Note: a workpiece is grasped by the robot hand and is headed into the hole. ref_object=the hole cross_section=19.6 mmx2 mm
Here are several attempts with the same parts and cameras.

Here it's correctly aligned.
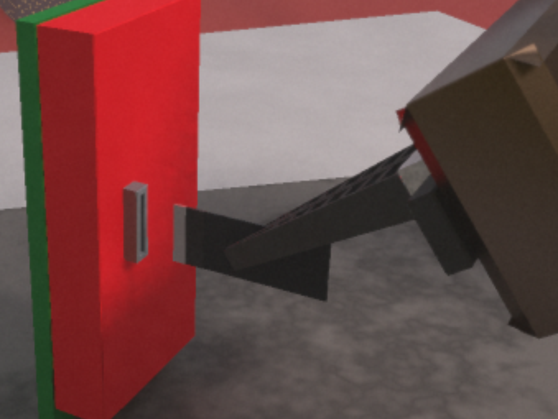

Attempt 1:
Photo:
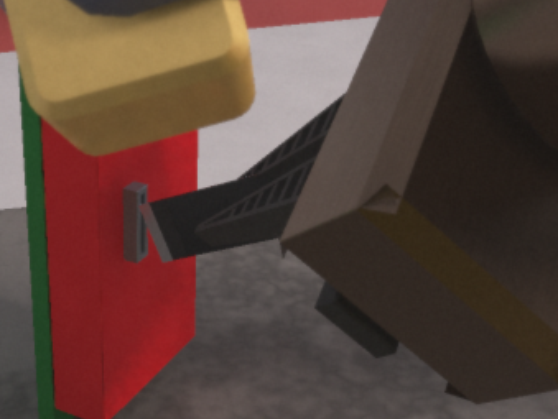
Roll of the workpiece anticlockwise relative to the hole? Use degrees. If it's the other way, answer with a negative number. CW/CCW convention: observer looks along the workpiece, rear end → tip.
0
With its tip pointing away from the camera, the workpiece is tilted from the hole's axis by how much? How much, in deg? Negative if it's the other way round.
16
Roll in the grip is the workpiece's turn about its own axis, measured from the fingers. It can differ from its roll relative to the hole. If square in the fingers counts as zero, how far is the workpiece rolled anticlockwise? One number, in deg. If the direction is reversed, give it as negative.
-25
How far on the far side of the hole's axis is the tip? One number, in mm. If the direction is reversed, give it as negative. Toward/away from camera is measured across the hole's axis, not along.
-3.6
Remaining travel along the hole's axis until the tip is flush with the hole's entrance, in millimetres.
5.4 mm

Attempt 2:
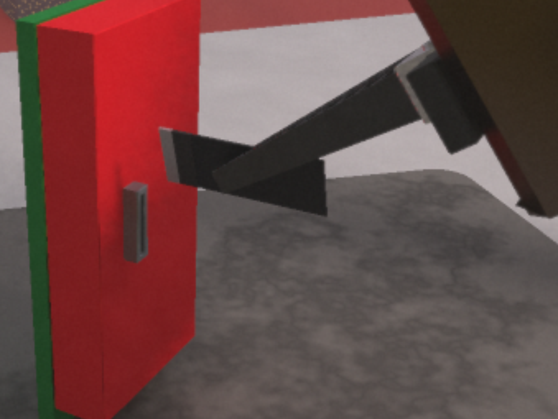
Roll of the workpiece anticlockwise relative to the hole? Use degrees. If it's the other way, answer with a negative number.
16
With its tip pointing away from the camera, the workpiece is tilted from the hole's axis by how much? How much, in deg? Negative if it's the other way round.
0
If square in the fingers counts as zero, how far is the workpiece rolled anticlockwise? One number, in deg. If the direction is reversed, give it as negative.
16
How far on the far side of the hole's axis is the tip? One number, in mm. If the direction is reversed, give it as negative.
-15.5
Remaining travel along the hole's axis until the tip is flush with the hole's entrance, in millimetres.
9.4 mm

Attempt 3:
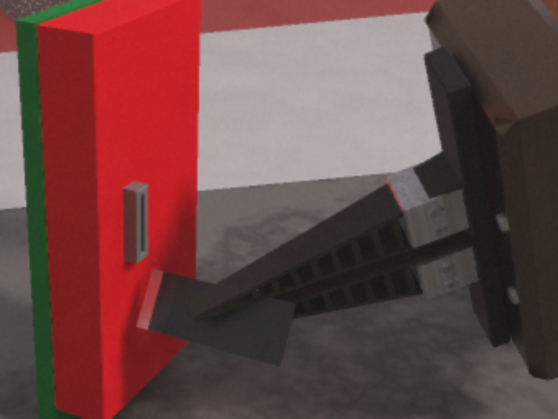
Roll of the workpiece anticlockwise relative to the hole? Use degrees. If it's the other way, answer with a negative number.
-35
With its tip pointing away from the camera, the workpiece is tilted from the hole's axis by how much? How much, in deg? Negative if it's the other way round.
3
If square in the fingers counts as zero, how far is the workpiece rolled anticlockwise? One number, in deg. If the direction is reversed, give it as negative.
25
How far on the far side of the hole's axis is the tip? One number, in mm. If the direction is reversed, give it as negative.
13.6
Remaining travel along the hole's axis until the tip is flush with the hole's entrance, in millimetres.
0.4 mm

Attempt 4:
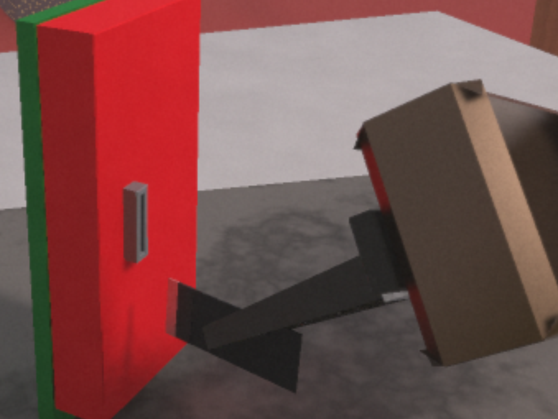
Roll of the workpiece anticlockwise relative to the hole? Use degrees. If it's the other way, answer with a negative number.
-4
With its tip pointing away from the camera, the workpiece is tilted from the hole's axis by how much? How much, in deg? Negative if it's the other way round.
10
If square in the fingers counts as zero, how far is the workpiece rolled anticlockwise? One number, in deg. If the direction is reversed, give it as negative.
15
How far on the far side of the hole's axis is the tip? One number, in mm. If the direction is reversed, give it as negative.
13.6
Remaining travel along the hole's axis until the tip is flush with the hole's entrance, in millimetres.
8.5 mm

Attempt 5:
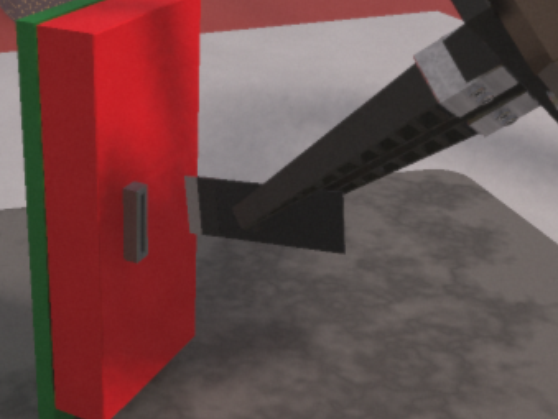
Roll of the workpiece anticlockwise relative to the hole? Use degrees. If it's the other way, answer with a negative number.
1
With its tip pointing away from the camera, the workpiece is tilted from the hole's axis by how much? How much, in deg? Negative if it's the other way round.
2
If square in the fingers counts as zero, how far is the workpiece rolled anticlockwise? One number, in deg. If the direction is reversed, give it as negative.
30
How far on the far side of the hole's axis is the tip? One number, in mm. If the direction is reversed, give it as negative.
2.5
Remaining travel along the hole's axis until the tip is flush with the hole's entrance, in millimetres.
11.6 mm

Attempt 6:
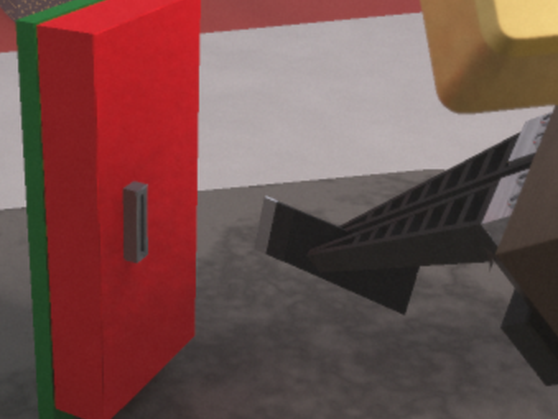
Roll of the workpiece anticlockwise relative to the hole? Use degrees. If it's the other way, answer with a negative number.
3
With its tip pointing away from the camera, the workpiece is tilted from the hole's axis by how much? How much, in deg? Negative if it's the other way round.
-2
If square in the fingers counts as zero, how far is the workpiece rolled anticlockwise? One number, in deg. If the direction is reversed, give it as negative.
-15
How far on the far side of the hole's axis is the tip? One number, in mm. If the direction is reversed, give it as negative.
12.8
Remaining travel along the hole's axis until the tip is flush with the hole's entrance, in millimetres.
31.1 mm

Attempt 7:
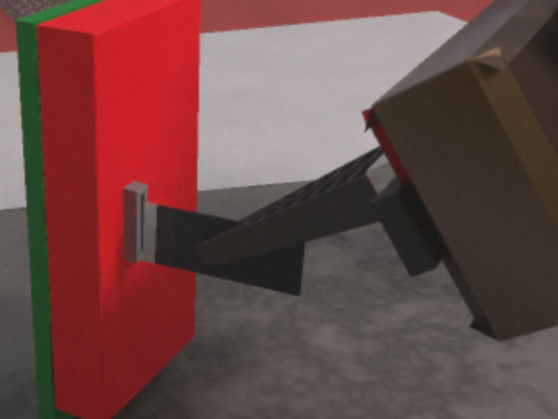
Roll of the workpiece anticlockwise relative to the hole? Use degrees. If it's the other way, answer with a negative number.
-4
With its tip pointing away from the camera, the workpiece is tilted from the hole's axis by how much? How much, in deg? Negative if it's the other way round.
-5
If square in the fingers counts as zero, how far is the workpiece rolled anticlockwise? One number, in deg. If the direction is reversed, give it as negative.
-4
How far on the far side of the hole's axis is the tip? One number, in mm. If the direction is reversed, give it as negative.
-6.1
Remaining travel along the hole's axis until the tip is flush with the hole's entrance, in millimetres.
4.1 mm
